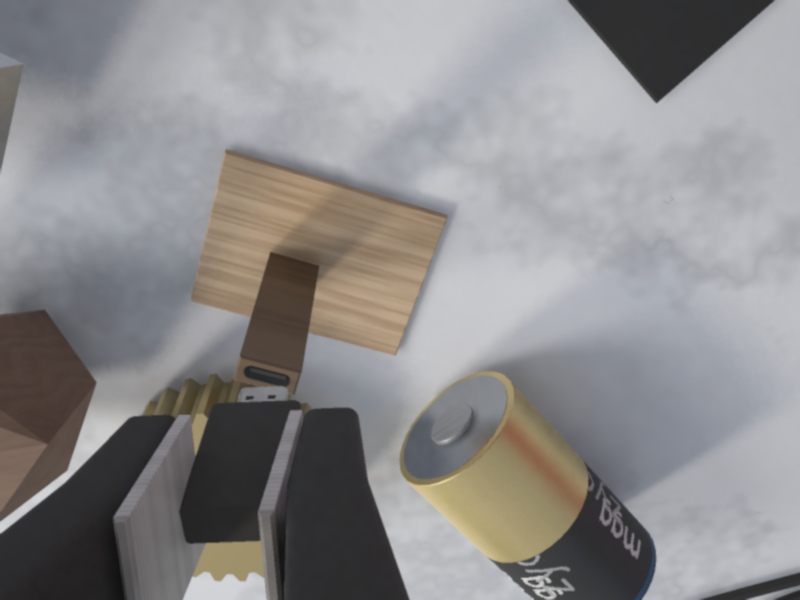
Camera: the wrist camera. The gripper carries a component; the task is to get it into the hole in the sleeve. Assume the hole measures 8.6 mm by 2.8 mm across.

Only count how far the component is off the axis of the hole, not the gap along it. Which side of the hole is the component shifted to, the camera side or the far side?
The camera side, 1.9 mm.

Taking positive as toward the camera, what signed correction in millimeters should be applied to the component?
-1.9 mm

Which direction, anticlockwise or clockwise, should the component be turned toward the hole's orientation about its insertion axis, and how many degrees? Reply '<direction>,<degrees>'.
clockwise,20
